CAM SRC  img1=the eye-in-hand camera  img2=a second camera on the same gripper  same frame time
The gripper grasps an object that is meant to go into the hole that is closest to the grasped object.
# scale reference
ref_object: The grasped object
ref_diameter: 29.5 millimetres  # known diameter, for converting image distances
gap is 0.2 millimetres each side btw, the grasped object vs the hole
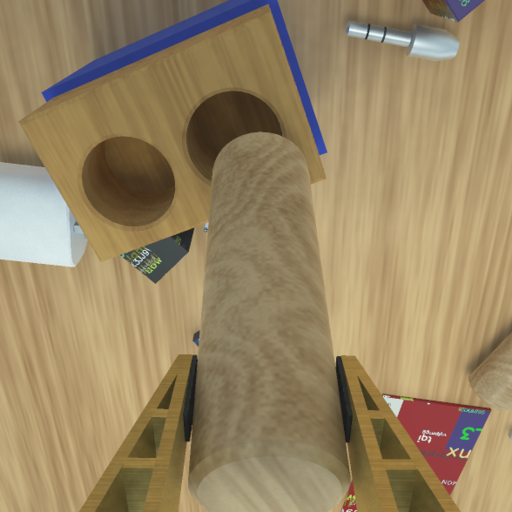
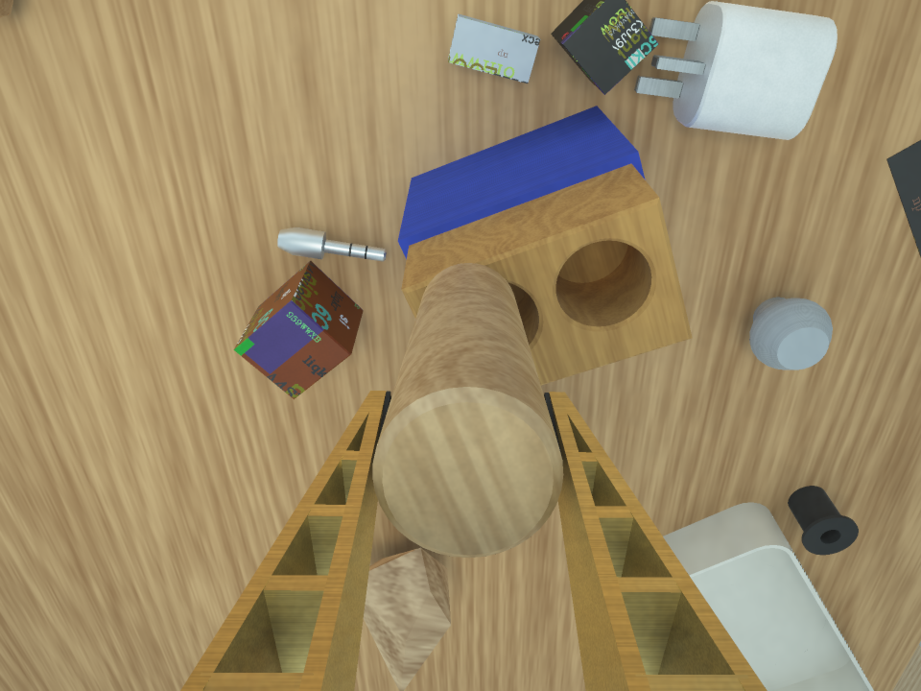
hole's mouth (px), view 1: [234, 142]
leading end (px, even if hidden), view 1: [260, 173]
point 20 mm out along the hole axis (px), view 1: [231, 161]
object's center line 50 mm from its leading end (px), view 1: [263, 281]
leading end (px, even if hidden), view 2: [468, 309]
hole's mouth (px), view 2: [493, 324]
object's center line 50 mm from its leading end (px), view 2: [468, 360]
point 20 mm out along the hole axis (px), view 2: [496, 357]
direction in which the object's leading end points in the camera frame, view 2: [0.01, -0.30, 0.95]
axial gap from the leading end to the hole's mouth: 4.9 mm
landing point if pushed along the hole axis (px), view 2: [468, 301]
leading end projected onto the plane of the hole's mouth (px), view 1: [260, 168]
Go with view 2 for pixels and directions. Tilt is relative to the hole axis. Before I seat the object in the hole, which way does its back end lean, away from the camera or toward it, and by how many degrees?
Toward the camera, by 14 degrees.
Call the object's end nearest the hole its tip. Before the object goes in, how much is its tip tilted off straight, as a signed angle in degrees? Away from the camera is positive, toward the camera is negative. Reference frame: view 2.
+14°
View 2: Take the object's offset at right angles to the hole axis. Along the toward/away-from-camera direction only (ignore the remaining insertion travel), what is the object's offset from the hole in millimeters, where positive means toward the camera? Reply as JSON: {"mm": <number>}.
{"mm": 8.7}
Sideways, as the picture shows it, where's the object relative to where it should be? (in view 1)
Too far right
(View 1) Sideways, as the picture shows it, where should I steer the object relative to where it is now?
Further left
